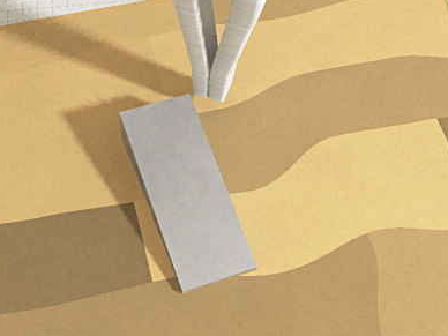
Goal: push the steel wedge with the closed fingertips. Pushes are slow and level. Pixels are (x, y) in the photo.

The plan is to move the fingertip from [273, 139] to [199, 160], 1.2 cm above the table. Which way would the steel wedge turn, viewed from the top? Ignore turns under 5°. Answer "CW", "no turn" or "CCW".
no turn
